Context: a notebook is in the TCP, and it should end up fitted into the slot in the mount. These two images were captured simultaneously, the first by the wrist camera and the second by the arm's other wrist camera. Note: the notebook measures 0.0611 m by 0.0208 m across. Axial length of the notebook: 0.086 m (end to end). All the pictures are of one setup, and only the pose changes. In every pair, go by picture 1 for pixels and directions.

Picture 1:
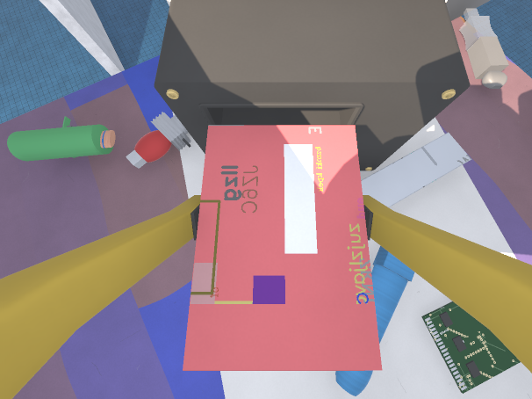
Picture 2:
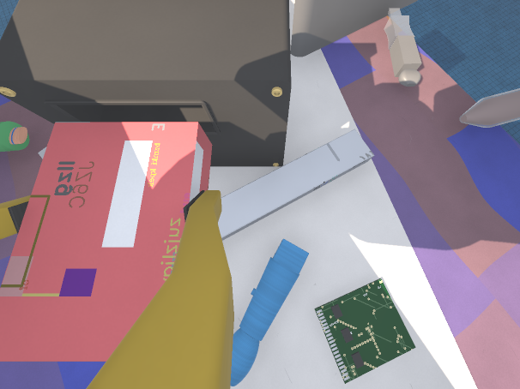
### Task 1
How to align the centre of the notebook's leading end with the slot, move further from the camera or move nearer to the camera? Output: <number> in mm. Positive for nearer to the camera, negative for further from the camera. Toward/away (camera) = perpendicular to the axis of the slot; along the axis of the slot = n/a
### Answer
0.4
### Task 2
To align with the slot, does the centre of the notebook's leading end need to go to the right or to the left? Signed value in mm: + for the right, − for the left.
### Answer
-0.1
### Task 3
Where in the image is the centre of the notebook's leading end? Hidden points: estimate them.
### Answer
[281, 137]
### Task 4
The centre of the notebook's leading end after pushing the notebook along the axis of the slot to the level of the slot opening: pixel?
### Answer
[281, 125]

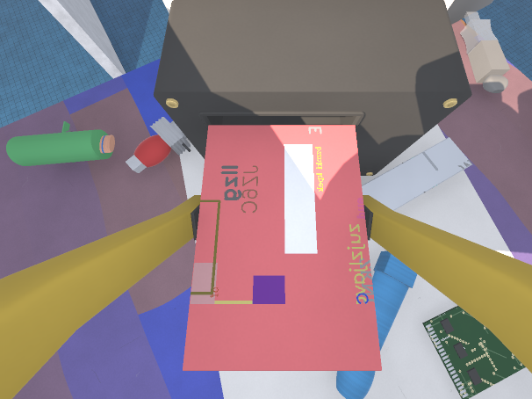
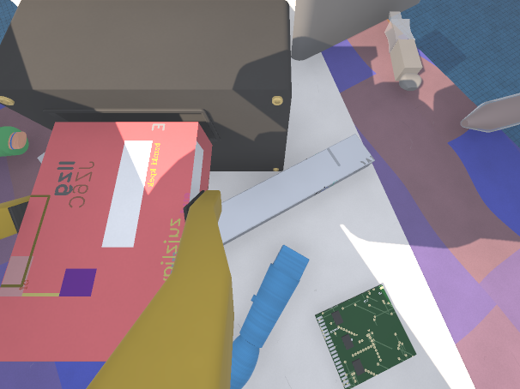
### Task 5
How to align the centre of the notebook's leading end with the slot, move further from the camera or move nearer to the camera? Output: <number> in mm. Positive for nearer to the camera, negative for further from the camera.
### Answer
0.0
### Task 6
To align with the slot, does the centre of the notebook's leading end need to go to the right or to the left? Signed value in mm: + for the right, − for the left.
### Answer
0.0
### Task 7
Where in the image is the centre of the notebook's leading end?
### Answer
[281, 137]
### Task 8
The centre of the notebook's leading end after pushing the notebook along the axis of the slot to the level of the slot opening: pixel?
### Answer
[281, 132]

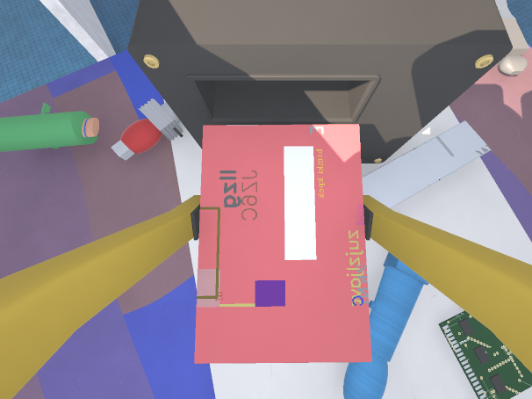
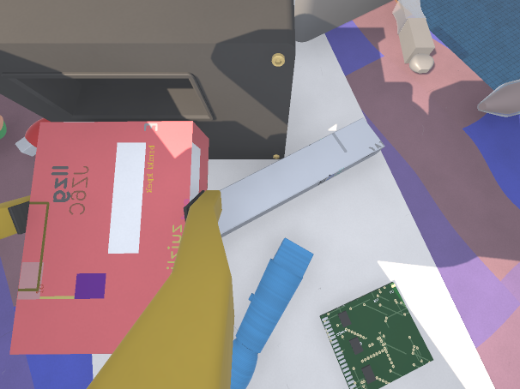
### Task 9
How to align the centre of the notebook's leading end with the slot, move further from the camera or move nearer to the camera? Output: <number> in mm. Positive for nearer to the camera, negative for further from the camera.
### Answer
10.1
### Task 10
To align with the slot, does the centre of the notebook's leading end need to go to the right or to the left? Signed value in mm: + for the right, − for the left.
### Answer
0.5
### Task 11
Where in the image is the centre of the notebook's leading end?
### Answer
[281, 134]
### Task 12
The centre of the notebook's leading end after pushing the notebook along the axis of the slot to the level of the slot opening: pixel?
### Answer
[280, 118]

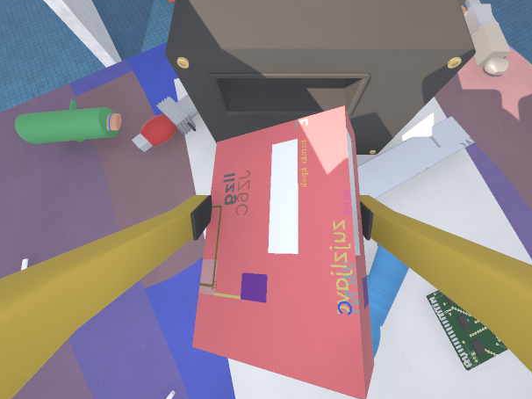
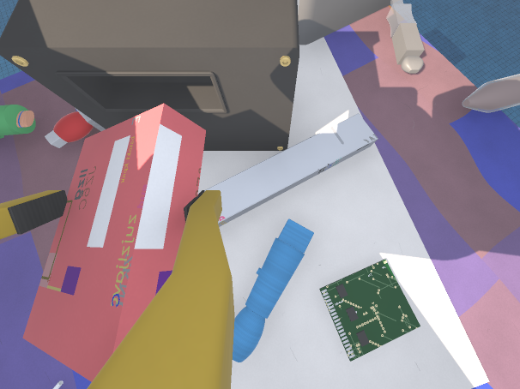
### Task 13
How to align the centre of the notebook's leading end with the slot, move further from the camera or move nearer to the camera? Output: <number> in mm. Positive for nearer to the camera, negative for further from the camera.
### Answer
2.9
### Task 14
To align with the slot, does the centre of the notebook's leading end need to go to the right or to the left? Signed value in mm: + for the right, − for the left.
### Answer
3.0
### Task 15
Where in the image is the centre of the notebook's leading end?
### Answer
[282, 137]
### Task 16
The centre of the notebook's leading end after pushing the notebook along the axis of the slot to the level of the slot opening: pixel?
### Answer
[282, 102]

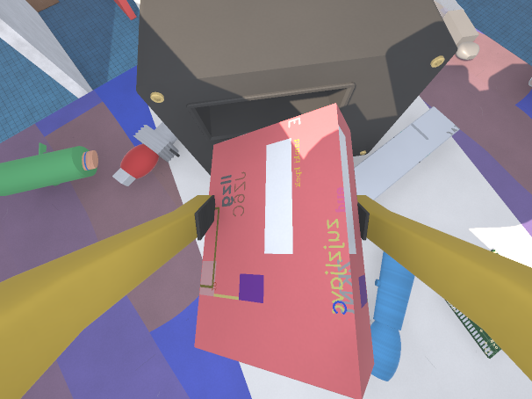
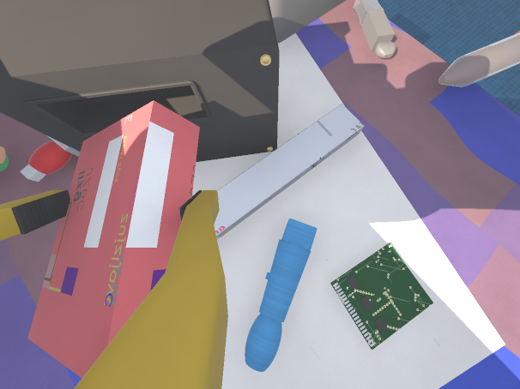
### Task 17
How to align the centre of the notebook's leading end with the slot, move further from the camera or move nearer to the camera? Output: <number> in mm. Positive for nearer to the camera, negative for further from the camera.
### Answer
4.3
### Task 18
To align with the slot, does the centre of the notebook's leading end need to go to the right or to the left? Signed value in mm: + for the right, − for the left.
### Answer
-0.2
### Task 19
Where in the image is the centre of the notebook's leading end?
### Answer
[277, 137]
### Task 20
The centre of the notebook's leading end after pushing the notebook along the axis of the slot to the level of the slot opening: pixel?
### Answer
[274, 122]
